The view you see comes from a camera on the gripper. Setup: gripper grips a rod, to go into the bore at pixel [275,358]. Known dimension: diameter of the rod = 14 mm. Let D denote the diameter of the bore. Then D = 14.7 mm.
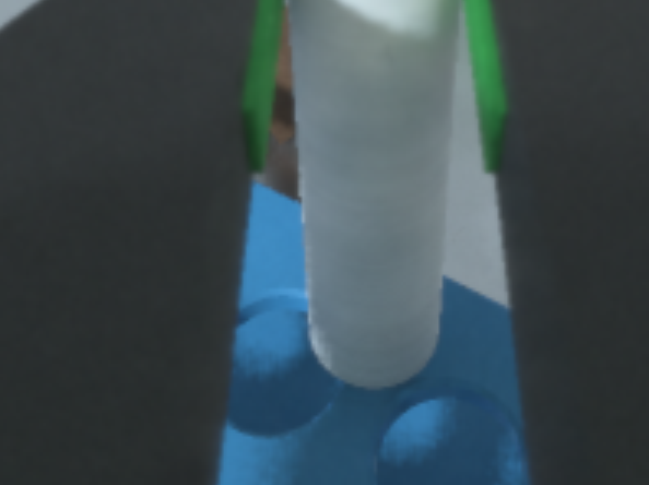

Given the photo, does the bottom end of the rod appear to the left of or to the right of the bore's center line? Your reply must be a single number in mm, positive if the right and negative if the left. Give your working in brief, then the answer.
Bottom at (374, 324), bore at (275, 358)
Gap along the axis ≈ 1.0 mm
Pushed straight in, it lands at (374, 328)
Its miss has a component of 102.7 px to the right
Scale that way ≈ 9.38 px/mm
Offset = 102.7 / 9.38 = 10.9 mm
So: 10.9

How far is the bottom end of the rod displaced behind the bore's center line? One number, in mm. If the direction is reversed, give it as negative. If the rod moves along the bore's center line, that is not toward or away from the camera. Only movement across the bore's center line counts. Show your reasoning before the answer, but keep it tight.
Bottom at (374, 324), bore at (275, 358)
Gap along the axis ≈ 1.0 mm
Pushed straight in, it lands at (374, 328)
Its miss has a component of 5.3 px away from the viewer
Scale that way ≈ 9.12 px/mm
Offset = 5.3 / 9.12 = 0.6 mm
So: 0.6

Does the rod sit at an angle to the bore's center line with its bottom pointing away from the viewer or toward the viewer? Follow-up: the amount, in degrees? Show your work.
If it were straight, the rod would be seen about 27° from end-on
It's seen about 32° from end-on
Its tail end leans 32 - 27 = 5° away from the viewer, so its bottom points toward the viewer
So: Toward, 5°

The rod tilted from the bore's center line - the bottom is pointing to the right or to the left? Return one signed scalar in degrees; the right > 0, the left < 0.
-4

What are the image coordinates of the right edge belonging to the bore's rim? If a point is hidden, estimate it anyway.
(343, 342)

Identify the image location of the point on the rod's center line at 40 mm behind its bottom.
(374, 46)

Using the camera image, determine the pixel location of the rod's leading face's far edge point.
(361, 269)

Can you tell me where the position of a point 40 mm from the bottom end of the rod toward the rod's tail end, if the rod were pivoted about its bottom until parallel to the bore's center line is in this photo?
(348, 83)
